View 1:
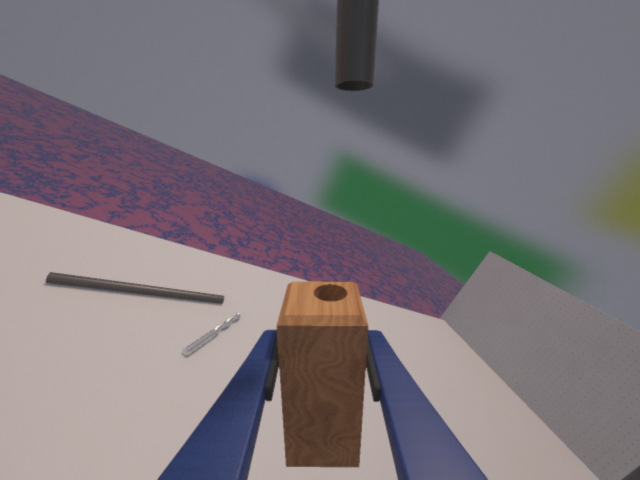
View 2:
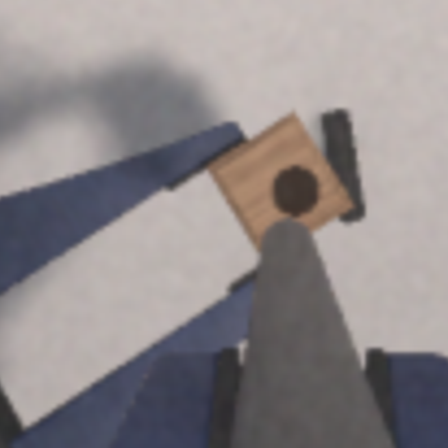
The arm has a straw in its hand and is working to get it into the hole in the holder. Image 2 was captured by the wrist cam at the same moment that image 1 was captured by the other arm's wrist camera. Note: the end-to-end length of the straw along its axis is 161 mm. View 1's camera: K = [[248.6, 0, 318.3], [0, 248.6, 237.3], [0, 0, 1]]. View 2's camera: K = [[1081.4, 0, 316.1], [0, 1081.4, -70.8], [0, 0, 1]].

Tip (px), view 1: (354,85)
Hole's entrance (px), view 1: (330,292)
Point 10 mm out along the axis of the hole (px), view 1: (330,267)
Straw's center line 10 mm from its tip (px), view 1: (355,41)
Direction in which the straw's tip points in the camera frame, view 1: [-0.01, 0.96, 0.28]
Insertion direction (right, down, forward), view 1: [0.01, 0.95, 0.30]
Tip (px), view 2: (287,246)
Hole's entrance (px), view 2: (295,191)
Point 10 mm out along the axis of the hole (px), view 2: (295,193)
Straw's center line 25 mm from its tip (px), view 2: (289,260)
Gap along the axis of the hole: 65.2 mm
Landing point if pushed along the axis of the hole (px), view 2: (291,221)
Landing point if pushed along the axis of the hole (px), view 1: (347,299)

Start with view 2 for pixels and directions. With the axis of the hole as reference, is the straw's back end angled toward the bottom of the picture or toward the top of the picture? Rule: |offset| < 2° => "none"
none

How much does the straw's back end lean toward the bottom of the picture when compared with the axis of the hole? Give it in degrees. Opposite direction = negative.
0

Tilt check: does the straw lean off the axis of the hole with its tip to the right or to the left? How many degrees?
1° left

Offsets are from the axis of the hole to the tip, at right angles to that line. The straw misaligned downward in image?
Yes

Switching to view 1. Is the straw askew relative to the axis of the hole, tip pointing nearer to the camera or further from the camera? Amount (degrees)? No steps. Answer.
1° nearer
